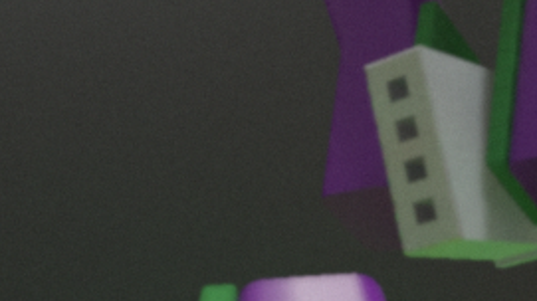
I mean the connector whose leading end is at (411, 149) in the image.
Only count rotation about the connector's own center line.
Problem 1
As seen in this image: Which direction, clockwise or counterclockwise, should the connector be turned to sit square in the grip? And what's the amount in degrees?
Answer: Clockwise, 6°
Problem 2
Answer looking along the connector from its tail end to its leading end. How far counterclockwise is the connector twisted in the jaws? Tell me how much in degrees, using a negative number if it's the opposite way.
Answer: -6
